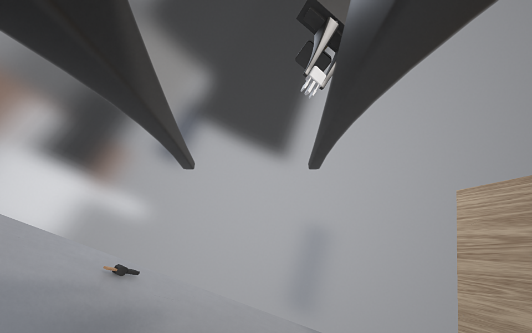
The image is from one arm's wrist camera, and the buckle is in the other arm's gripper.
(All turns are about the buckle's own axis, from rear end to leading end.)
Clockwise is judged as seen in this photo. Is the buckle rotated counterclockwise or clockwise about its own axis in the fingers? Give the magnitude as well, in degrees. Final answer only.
clockwise, 4 deg

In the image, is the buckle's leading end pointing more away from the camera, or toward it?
toward
